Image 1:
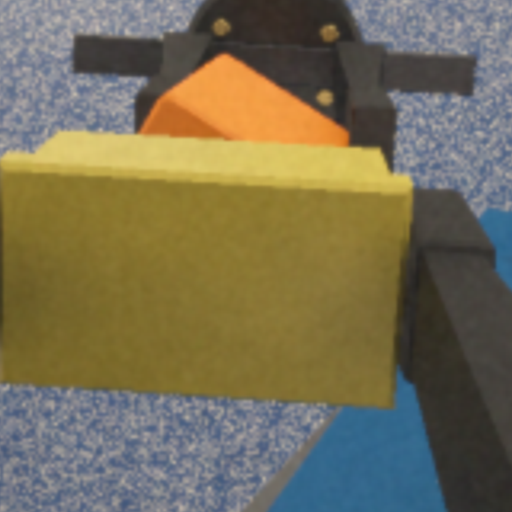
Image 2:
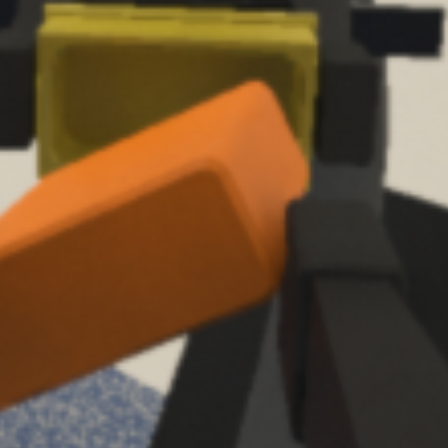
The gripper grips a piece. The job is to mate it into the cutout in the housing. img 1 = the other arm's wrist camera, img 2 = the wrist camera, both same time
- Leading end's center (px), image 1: (226, 179)
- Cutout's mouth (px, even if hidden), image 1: (215, 223)
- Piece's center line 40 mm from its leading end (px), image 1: (265, 127)
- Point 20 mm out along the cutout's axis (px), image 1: (224, 184)
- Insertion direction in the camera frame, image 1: [-0.03, 0.18, -0.98]
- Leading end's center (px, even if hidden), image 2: (171, 179)
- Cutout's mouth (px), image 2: (174, 112)
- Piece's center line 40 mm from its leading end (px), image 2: (105, 272)
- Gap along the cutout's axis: 31.6 mm
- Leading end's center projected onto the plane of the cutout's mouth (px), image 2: (176, 127)
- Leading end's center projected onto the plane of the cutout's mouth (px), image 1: (211, 240)
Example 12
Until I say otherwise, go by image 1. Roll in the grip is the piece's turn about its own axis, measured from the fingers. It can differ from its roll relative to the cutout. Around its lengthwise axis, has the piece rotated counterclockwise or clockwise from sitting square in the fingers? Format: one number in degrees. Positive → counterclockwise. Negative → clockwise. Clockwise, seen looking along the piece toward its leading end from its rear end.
28
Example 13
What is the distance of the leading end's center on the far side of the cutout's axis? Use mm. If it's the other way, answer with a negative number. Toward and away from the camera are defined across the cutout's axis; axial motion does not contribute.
2.5
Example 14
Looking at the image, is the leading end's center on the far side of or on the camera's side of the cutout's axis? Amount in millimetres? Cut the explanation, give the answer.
Far side, 2.5 mm
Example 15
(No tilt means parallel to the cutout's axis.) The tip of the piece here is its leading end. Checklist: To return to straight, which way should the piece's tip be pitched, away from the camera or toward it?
The tip should be pitched 3° toward the camera.
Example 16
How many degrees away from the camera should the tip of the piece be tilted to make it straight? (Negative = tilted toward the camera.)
-3°
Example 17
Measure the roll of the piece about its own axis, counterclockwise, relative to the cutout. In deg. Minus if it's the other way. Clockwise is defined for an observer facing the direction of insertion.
29
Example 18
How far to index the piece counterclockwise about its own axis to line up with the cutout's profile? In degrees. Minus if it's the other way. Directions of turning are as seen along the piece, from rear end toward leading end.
-29
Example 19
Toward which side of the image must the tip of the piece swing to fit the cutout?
Right
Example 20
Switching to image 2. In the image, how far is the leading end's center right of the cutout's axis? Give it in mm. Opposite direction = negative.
0.3
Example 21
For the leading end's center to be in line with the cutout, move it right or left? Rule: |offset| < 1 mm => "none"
none
